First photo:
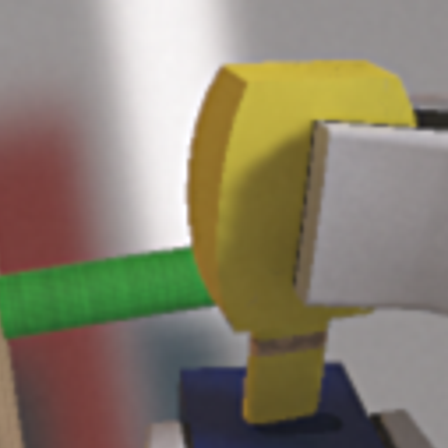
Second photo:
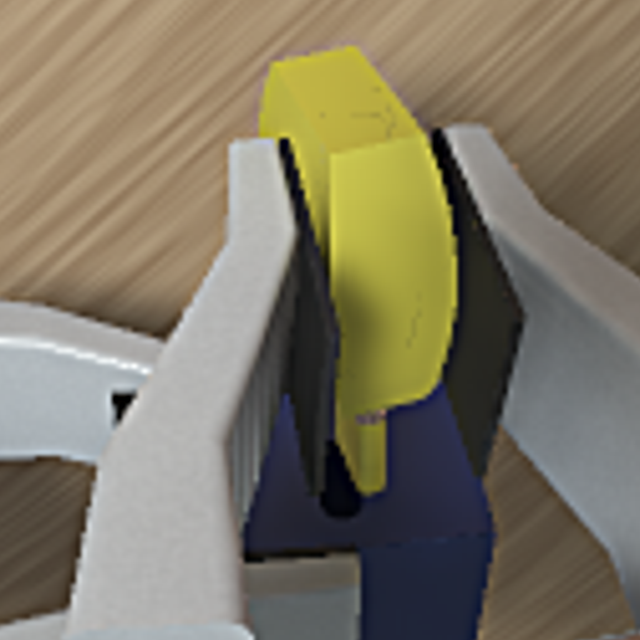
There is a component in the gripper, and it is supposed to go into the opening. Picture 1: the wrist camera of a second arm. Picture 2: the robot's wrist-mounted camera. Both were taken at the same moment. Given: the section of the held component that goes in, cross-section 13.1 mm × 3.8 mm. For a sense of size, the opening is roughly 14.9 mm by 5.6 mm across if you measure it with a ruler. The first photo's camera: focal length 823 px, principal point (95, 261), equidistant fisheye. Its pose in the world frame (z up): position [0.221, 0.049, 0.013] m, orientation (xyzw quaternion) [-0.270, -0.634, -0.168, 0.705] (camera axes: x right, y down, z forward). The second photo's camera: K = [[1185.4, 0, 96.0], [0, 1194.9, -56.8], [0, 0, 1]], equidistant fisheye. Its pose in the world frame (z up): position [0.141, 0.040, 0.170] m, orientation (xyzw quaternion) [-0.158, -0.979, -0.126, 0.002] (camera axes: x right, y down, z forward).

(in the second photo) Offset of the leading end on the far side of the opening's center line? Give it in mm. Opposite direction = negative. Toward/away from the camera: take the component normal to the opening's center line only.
3.0
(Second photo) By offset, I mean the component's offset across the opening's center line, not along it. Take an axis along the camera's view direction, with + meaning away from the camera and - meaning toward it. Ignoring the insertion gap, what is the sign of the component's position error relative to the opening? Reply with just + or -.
+
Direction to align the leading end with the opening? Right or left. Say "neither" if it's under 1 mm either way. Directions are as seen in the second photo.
Left
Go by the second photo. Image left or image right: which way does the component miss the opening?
Image right
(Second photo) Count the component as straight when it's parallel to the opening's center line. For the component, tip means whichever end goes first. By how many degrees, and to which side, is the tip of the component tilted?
3° to the right
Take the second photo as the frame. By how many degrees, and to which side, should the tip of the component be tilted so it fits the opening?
3° to the left
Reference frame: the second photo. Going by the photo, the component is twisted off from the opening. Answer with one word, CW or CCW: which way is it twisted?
CCW
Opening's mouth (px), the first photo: (299, 424)
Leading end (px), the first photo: (280, 412)
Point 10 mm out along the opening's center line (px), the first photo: (305, 372)
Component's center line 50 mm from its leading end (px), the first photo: (307, 120)
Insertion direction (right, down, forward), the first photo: [0.03, 0.91, 0.40]
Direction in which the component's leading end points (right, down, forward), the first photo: [0.03, 0.89, 0.45]
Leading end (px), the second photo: (360, 461)
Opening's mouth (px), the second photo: (338, 478)
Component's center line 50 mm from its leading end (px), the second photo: (347, 151)
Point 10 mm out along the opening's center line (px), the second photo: (340, 426)
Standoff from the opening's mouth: 0.3 mm
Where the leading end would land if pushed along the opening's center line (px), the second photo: (360, 462)
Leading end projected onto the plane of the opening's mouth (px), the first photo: (280, 414)
